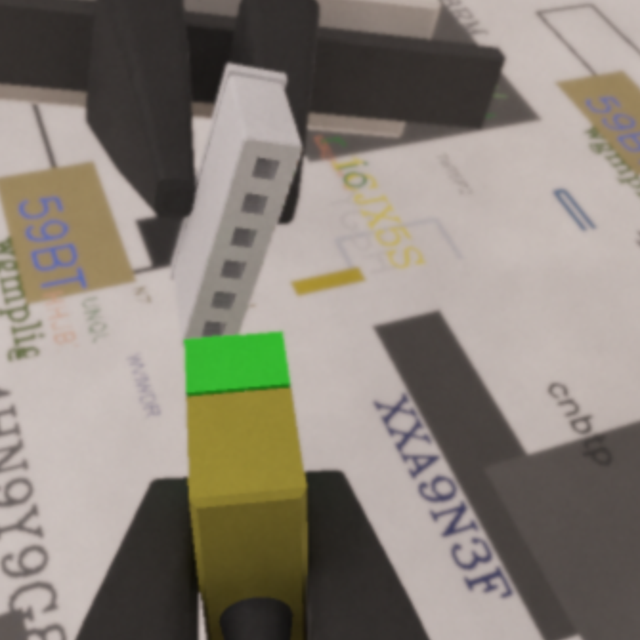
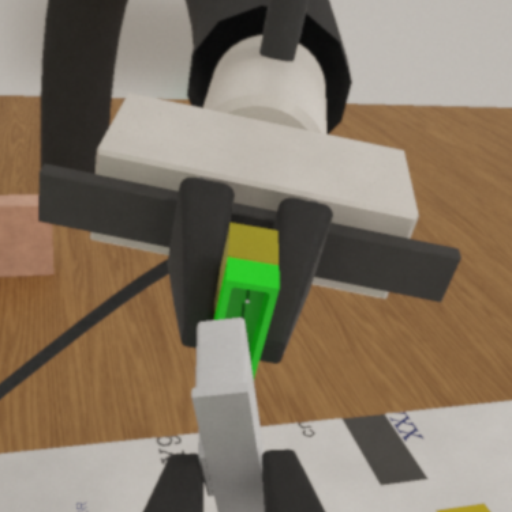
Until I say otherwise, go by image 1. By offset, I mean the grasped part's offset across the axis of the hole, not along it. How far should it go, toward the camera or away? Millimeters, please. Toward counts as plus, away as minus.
-13.0 mm
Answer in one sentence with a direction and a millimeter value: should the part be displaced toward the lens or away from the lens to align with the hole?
It should be displaced 13.0 mm away from the lens.
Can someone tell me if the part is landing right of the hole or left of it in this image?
It's landing right of it.
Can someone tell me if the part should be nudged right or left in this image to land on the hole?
It should be nudged left.
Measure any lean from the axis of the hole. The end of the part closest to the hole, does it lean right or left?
It leans right.
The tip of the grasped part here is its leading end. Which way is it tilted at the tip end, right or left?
right
